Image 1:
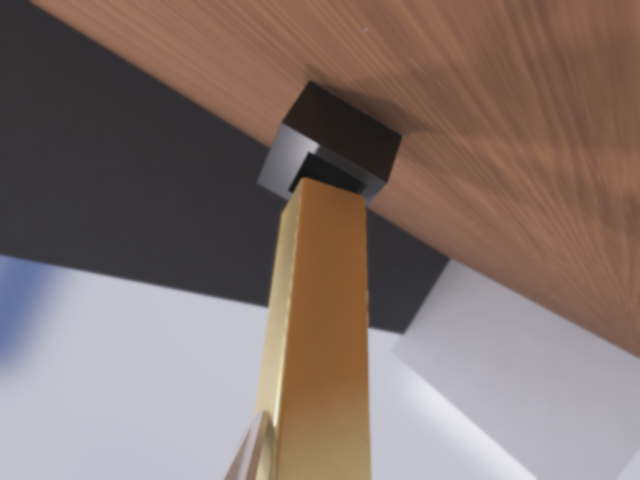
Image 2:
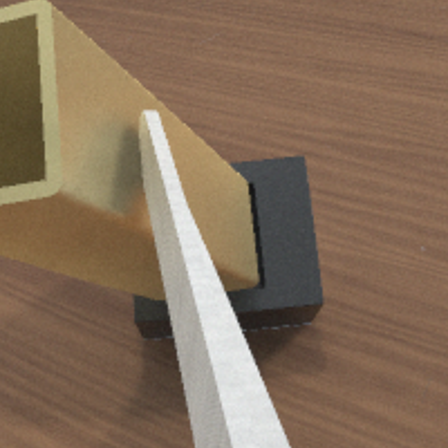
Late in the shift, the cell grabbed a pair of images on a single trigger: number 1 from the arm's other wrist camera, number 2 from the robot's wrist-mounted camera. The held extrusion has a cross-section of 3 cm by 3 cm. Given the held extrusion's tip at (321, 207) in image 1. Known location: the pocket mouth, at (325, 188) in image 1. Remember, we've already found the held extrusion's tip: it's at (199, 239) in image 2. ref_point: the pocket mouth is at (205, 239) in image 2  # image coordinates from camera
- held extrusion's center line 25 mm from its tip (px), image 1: (318, 253)
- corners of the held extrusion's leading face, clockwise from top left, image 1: (302, 176), (366, 197), (337, 233), (280, 216)
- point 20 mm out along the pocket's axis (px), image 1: (311, 217)
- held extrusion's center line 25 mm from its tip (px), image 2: (171, 224)
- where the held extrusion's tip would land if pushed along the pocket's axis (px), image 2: (200, 252)
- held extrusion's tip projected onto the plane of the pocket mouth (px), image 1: (331, 186)
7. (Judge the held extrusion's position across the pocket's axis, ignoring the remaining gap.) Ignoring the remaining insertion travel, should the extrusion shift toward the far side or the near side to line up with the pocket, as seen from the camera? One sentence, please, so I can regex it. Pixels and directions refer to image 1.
It should shift toward the far side.
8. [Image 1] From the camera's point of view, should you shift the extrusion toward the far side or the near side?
The far side
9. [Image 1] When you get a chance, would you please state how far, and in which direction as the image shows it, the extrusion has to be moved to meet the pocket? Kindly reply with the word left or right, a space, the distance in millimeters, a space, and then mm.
left 2.3 mm
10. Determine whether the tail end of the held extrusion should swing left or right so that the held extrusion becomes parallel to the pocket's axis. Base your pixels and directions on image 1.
left
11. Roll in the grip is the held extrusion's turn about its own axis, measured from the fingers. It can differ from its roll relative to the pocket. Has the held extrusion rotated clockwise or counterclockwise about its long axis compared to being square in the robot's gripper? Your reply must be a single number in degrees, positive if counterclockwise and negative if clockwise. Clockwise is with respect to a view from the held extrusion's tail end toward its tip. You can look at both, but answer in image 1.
1
